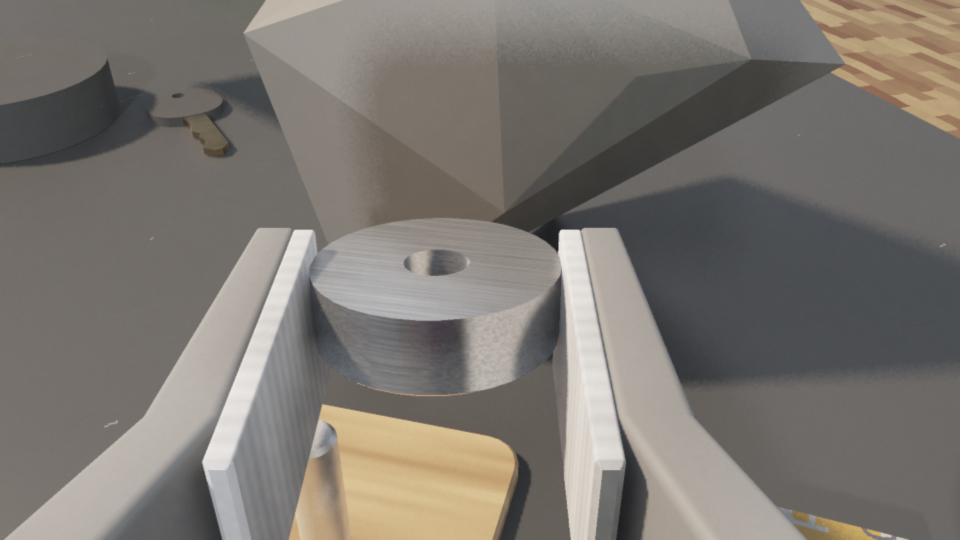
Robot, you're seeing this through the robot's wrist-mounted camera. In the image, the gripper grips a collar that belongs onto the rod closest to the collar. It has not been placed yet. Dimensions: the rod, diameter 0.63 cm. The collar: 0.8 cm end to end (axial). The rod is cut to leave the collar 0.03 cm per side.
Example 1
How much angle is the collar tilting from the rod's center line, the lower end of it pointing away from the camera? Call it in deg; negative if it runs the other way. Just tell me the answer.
-9
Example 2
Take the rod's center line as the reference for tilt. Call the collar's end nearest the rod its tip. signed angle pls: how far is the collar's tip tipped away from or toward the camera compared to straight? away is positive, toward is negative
-9°
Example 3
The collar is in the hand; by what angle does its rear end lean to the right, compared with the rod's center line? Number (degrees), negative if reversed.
2
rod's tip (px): [309, 435]
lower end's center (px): [438, 331]
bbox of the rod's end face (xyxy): [286, 419, 331, 451]
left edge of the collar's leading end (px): [316, 342]
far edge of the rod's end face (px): [309, 420]
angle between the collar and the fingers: 98°
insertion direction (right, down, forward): [0.00, 0.83, 0.55]
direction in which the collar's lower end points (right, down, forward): [0.00, 0.91, 0.41]
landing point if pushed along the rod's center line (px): [442, 426]
